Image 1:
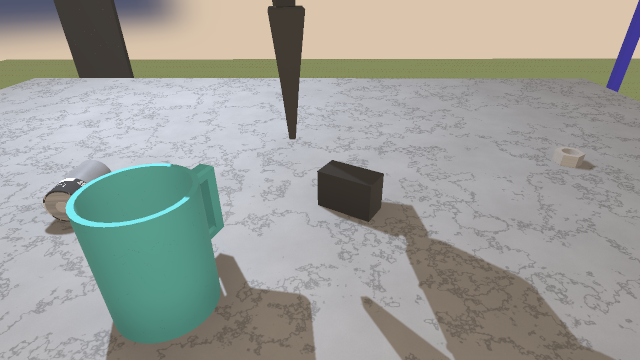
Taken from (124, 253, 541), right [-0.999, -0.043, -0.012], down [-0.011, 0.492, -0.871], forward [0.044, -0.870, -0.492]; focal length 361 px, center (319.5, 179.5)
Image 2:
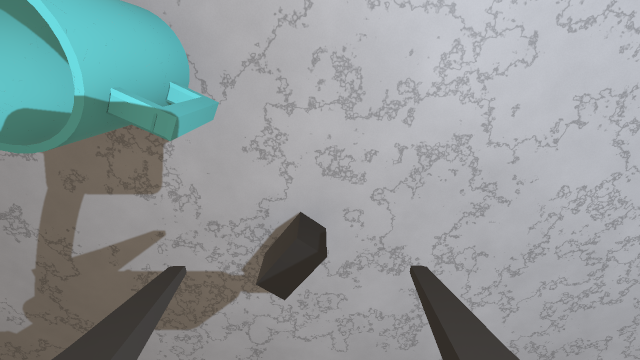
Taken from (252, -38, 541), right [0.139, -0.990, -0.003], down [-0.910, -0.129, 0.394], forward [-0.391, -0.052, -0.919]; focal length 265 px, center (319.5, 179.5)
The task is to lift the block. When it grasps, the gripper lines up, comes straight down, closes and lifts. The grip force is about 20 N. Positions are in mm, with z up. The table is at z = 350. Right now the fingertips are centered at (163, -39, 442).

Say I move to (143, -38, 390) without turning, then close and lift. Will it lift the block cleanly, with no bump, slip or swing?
No.
